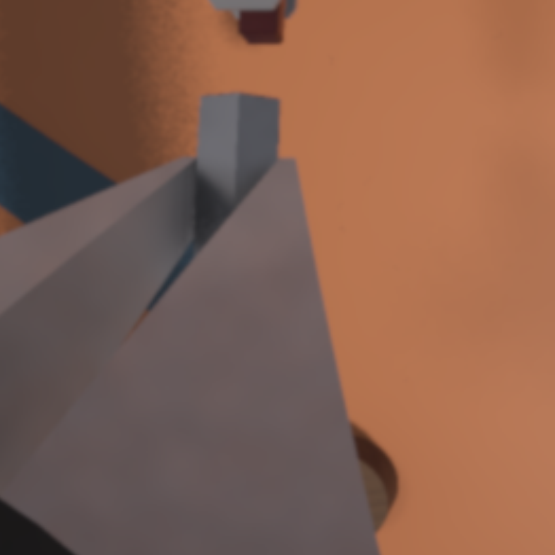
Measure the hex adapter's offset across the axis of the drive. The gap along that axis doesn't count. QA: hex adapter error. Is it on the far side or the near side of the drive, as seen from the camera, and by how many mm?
Far side, 2.8 mm
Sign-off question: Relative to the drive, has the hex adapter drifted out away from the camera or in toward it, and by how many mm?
Out away from the camera, 2.8 mm
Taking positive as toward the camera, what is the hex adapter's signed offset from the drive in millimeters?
-2.8 mm
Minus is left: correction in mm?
2.6 mm
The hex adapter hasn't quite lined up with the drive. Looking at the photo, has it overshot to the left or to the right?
It has overshot to the left.
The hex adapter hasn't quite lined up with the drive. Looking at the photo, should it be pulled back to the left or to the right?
It should be pulled back to the right.
